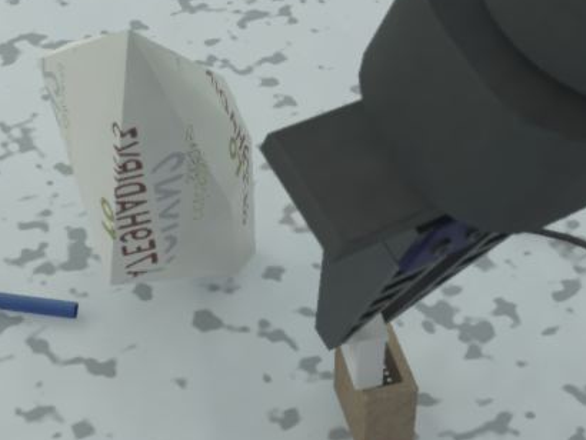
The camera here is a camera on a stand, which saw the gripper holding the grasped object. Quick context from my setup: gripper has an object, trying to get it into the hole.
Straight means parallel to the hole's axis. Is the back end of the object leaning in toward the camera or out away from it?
toward
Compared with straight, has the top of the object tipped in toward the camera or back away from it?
It has tipped 7 degrees in toward the camera.
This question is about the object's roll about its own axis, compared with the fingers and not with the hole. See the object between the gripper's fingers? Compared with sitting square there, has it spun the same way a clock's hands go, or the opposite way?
It has spun the same way as a clock's hands, by 21°.
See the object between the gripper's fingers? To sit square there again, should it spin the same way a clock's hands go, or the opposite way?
It should spin the opposite way to a clock's hands, by 21°.
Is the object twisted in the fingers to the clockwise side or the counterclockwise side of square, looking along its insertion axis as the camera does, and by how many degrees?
the clockwise side, 21 degrees
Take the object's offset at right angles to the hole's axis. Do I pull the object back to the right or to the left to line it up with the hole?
right
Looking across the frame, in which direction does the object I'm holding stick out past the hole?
To the left.
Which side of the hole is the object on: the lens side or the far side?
the lens side
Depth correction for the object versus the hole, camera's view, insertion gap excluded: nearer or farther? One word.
farther
